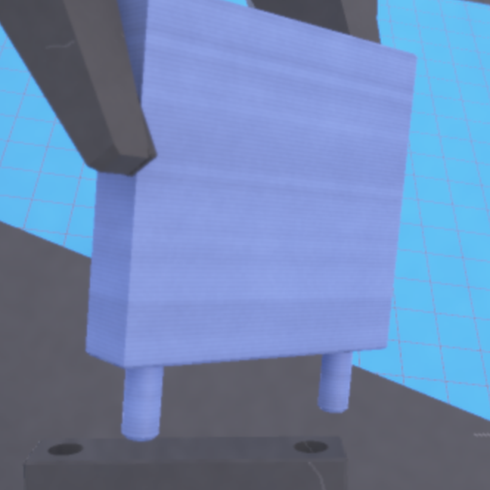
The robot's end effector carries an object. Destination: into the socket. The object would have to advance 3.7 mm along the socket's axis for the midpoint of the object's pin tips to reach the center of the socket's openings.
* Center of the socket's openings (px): (188, 448)
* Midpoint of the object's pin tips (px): (245, 422)
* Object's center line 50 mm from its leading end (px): (275, 69)
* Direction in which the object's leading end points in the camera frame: [-0.09, 0.99, 0.11]
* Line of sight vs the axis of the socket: 70 degrees
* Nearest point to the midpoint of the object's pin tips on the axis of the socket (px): (187, 423)
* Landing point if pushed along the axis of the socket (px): (245, 446)
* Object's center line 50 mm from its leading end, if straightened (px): (241, 65)
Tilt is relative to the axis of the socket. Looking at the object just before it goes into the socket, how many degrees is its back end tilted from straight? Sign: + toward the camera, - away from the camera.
-3°
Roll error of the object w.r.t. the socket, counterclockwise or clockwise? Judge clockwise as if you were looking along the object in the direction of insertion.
Counterclockwise
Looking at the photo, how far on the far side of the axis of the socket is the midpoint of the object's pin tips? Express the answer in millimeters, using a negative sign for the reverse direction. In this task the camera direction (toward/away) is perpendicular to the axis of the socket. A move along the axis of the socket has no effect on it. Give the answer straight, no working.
0.0
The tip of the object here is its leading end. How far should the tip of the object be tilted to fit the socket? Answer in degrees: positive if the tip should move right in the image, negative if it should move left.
+6°
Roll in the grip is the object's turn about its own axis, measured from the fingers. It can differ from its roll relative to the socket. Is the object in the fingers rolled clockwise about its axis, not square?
Yes
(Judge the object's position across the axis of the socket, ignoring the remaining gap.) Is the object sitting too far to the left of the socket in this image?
No
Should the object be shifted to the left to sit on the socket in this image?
Yes
